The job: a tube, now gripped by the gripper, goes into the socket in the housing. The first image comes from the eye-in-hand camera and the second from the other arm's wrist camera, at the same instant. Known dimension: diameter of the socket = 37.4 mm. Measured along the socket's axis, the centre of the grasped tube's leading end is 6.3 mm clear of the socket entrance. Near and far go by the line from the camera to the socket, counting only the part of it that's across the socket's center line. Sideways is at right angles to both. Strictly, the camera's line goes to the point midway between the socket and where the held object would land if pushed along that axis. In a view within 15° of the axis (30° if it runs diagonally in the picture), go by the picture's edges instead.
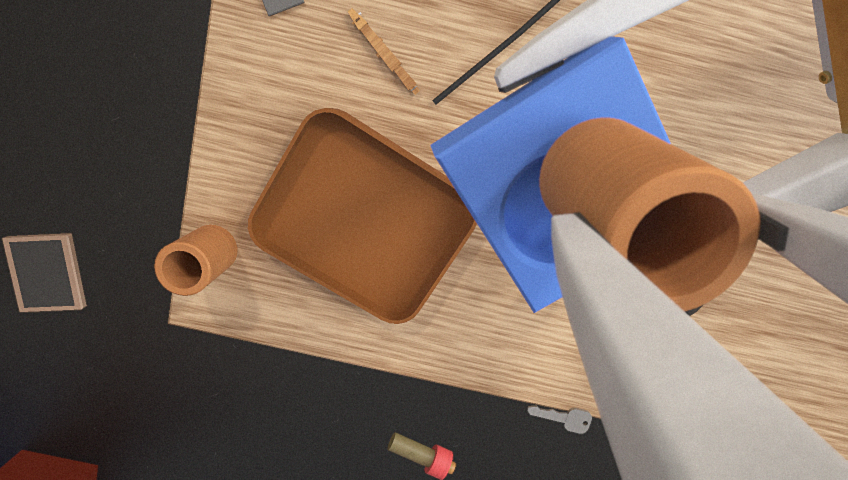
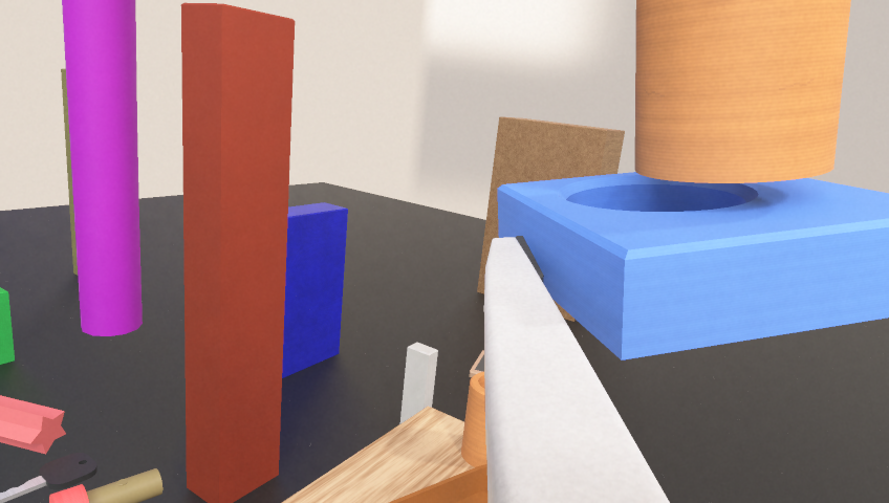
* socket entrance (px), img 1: (562, 213)
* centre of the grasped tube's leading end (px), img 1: (596, 175)
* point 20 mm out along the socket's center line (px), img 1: (583, 236)
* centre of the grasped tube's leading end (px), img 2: (728, 166)
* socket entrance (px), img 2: (652, 190)
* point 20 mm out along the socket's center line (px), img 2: (656, 97)
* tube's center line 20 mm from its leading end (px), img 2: (733, 61)
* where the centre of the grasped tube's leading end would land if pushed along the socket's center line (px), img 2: (725, 198)
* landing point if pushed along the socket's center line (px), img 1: (589, 170)
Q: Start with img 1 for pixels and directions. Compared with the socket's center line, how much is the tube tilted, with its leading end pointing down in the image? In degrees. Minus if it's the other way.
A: -2
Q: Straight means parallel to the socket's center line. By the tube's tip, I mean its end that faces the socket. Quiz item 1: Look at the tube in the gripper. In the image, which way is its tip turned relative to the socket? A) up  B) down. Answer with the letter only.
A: A
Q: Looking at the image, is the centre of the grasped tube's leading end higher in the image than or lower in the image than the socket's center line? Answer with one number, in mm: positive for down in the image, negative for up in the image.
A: -14.0
